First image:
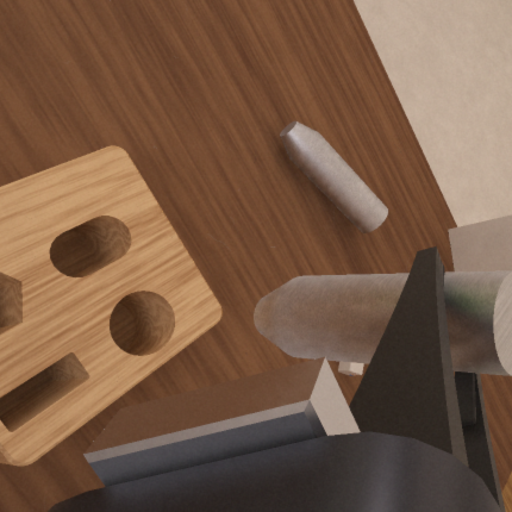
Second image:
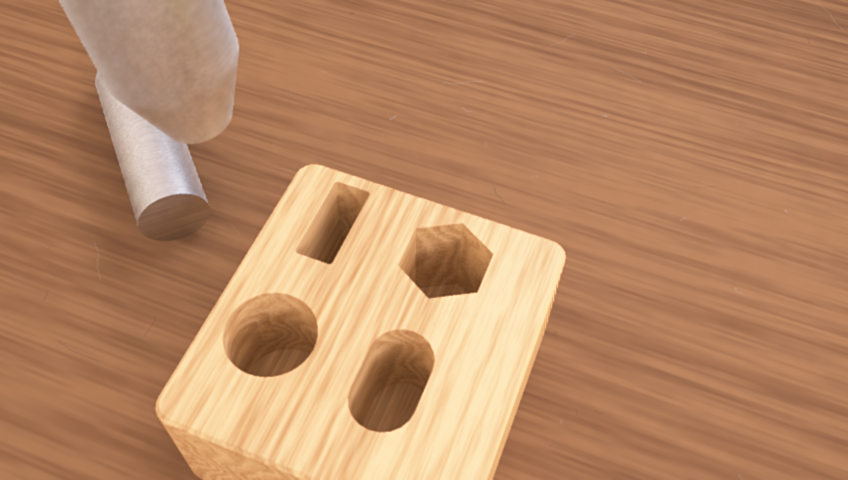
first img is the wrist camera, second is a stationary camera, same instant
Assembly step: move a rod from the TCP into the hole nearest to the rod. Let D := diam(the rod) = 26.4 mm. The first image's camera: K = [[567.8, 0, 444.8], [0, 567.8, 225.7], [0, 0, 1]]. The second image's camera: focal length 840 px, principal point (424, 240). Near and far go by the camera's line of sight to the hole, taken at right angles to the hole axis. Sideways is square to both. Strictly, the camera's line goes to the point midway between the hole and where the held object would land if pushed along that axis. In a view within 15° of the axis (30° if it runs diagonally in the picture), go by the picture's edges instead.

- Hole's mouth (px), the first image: (143, 322)
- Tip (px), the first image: (270, 315)
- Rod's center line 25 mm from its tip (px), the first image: (324, 317)
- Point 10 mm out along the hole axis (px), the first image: (155, 320)
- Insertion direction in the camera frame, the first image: [-0.79, 0.19, 0.58]
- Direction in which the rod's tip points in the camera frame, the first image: [-0.84, 0.06, 0.54]
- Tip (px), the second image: (198, 118)
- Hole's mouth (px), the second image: (270, 333)
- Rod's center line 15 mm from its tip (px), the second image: (173, 63)
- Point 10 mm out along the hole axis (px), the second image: (265, 317)
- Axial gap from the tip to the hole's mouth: 88 mm
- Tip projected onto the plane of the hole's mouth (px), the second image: (260, 321)
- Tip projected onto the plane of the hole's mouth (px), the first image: (144, 334)
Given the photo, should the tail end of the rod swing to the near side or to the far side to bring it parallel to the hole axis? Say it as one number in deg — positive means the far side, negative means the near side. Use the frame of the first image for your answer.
-4
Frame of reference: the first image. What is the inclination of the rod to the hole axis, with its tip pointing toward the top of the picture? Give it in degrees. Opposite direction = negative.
7
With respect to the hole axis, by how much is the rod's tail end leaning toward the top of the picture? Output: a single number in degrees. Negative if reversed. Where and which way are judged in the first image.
-7
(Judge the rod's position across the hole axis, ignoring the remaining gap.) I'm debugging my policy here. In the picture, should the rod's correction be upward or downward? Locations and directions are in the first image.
Upward
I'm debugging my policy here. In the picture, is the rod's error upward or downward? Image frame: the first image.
Downward
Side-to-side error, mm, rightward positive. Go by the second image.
-2 mm
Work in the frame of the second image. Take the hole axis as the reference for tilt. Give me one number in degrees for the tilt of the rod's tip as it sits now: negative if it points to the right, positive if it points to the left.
-6°
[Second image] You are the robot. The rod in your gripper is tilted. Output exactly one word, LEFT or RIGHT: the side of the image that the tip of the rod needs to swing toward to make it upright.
LEFT
